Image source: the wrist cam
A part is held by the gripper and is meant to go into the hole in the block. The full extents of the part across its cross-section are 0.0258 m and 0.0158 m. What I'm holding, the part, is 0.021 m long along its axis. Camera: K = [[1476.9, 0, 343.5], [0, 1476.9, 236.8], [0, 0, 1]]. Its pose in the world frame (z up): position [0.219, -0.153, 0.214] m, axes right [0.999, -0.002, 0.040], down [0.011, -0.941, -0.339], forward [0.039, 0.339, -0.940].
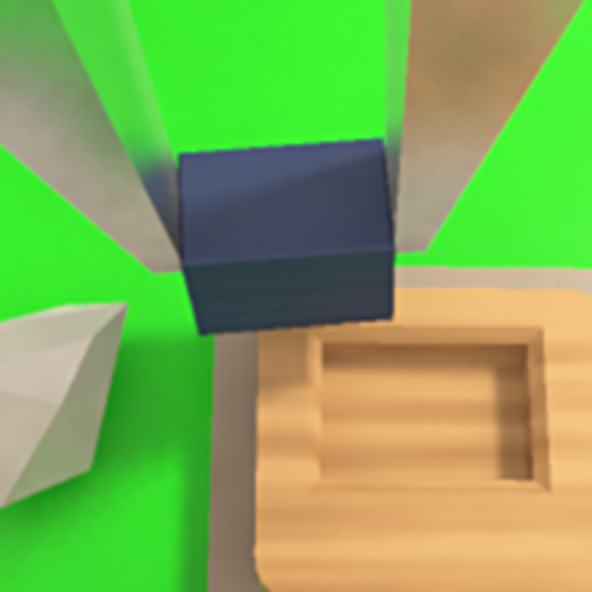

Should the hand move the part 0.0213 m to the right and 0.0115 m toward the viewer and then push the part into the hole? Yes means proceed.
No. Swing the part's upper end 5° to the right and 7° toward the viewer, pivoting on its leading end. Twist it 4° clockwise, as seen from its upper end. Then make that move, and push it straight in.

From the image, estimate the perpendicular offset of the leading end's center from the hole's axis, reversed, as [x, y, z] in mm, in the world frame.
[18.8, -15.3, 0.0]

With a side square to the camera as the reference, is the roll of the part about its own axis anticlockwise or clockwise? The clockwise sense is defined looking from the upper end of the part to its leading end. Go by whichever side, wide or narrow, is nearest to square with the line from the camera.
Clockwise

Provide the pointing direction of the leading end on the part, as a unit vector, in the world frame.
[0.06, -0.14, -0.99]

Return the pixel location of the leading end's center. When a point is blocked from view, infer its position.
(292, 276)

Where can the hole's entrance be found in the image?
(427, 407)

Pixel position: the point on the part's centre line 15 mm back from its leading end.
(286, 223)

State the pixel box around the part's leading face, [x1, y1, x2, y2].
[199, 220, 389, 333]

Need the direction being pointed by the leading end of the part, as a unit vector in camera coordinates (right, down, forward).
[0.02, 0.46, 0.89]

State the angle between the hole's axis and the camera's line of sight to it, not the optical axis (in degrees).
14

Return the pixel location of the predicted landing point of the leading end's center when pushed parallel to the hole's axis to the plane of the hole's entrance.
(292, 301)

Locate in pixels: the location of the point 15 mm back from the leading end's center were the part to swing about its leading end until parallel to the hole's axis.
(293, 238)
